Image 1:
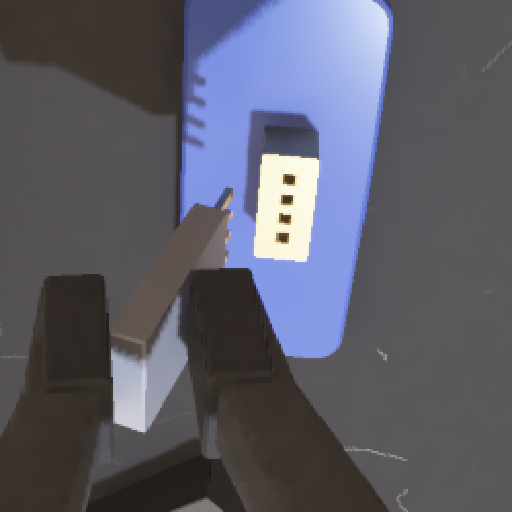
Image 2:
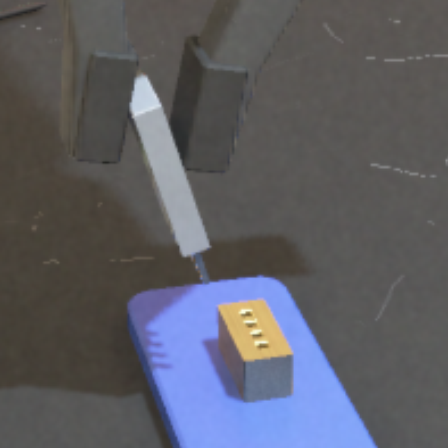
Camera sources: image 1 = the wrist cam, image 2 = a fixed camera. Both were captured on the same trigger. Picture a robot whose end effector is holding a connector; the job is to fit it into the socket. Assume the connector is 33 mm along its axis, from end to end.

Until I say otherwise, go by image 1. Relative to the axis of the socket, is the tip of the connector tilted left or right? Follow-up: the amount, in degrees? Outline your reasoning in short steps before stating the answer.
Tip at (228,222)
30 mm back along its center line: (137,368)
If it were straight, that would be at (208,381)
The difference has a component of 72.3 px left
At about 8.74 px/mm, that's 72.3 / 8.74 = 8.3 mm
Its back end leans asin(8.3 / 30) = 16° that way, so its tip points right
Final answer: right, 16°
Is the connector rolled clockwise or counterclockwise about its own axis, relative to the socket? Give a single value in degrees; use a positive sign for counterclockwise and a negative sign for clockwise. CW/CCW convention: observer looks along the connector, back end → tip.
0
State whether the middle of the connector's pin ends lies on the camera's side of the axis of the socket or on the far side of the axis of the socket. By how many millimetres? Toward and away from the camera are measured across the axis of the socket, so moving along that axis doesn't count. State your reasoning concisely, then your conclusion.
Image 1: tip at (228,222), socket at (285,209)
Image 2: tip at (199,267), socket at (254,328)
Let g be the gap along the axis, d the offset away from image 1's camera, and s the offset to the right in image 1
s ≈ -8.0 mm
In image 1 it looks 2.1 mm out along the axis: 0.59 g + 0.81 d + 0.04 s = 2.1
In image 2 it looks 9.9 mm out along the axis: 0.86 g - 0.49 d + 0.13 s = 9.9
Solving: g = 10.2 mm, d = -4.4 mm
Final answer: camera's side, 4.4 mm
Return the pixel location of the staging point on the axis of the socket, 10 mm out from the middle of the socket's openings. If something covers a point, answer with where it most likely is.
(284,252)
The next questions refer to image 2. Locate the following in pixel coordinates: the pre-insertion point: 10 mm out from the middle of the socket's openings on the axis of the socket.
(254,274)
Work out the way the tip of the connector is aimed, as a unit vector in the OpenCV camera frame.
[0.25, 0.84, 0.49]
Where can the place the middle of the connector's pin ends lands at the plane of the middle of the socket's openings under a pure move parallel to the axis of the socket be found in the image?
(200,322)
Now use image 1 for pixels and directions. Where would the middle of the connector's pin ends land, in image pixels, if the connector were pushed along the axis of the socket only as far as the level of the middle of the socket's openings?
(232,180)
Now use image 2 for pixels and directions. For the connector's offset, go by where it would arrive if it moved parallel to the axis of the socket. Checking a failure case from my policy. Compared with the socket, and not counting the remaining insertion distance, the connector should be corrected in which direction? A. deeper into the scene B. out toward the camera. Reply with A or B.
B
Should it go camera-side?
Yes.
